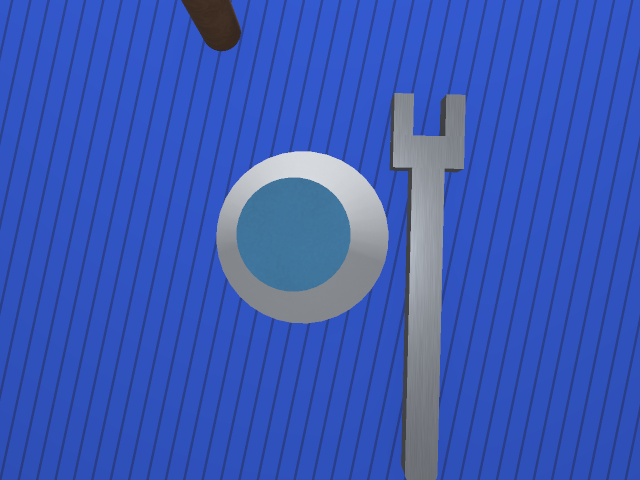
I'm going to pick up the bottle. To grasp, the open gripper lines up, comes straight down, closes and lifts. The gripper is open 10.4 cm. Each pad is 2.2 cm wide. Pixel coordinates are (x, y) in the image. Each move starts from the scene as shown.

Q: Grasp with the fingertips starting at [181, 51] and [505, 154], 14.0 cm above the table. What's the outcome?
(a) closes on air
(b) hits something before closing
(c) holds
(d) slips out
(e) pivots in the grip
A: a

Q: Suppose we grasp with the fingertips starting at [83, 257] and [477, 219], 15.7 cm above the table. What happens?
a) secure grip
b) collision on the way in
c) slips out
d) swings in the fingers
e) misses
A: a

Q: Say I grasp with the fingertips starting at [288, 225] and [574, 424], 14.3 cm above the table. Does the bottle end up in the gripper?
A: No.

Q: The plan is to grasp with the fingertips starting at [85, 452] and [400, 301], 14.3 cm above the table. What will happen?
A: The fingers miss it, and close on air.

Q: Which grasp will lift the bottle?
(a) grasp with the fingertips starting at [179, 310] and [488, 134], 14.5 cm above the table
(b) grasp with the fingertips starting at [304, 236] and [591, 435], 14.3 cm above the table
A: (a)
